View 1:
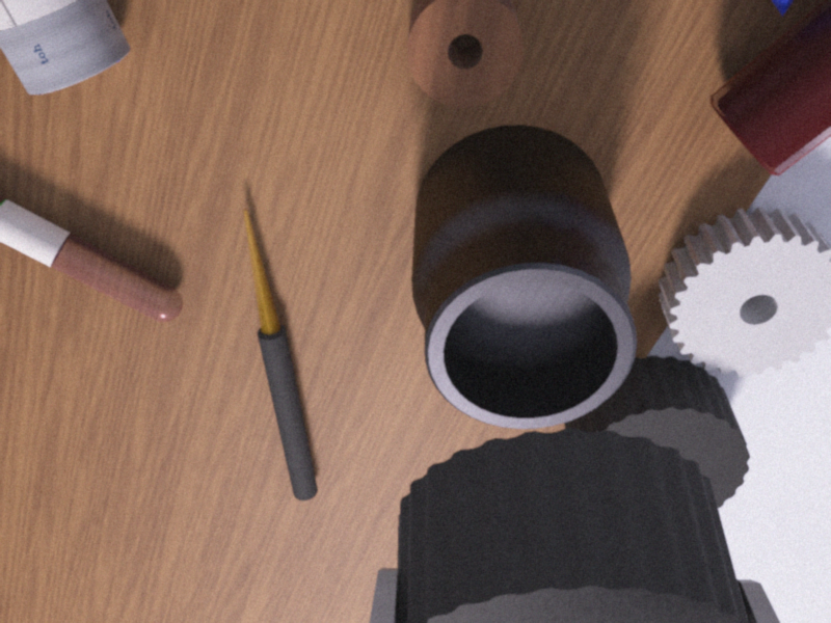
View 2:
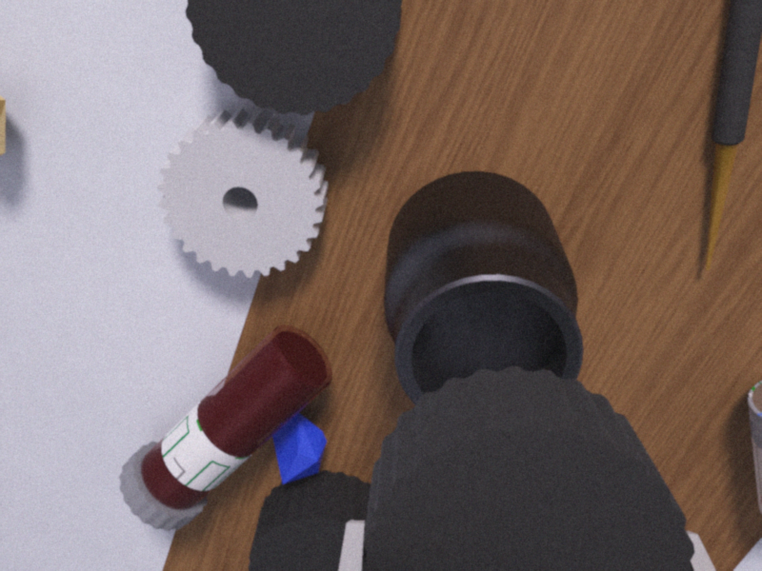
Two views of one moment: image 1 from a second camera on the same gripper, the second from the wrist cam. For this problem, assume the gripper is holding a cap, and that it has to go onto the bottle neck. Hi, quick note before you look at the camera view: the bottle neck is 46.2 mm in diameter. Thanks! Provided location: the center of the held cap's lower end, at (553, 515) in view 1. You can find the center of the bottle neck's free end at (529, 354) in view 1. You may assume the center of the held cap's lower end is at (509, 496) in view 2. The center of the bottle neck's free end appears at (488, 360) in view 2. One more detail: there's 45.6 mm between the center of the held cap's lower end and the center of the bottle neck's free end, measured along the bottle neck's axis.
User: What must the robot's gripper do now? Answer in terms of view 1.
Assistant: Swing the cap's tail end 12° to the near side, pivoting on its leading end. Shift the cap 1.0 mm to the far side. Then slide it straight on.
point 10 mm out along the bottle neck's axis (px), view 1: (534, 384)
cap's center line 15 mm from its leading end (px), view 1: (563, 600)
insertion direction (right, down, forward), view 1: [0.03, -0.58, 0.81]
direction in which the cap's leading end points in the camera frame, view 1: [0.01, -0.74, 0.67]
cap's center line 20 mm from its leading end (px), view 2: (522, 560)
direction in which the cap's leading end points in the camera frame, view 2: [0.06, -0.27, 0.96]
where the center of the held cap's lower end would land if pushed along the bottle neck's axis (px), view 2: (488, 363)
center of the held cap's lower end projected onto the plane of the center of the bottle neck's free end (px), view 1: (530, 351)

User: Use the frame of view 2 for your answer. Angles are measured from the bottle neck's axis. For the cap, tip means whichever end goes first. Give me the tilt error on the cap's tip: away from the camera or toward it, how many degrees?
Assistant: Away from the camera, 12°
